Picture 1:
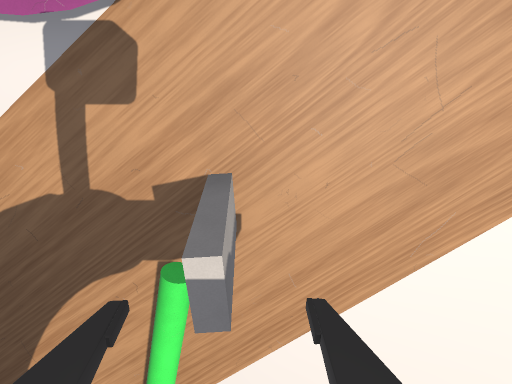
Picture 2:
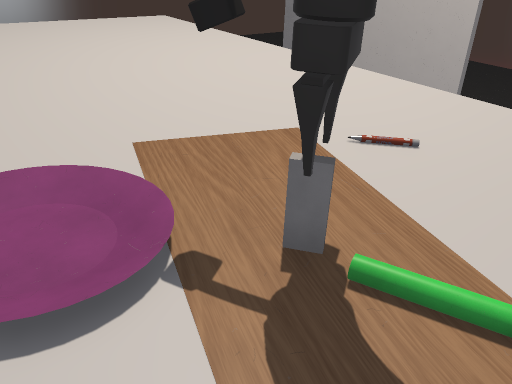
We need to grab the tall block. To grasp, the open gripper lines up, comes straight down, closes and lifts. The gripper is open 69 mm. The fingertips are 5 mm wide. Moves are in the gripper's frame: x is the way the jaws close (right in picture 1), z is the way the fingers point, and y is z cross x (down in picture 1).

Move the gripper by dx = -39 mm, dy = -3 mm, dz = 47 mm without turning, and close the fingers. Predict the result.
A finger hits the tall block on the way in.

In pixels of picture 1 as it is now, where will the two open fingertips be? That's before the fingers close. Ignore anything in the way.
[83, 234] and [216, 233]

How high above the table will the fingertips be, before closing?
41 mm

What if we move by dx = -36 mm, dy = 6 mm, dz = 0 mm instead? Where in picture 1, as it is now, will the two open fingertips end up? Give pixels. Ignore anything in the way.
[37, 316] and [213, 314]

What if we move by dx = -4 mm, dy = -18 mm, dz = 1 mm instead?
[112, 265] and [298, 264]

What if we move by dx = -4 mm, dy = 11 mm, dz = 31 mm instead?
[145, 276] and [285, 275]

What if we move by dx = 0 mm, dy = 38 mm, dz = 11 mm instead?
[149, 349] and [295, 347]
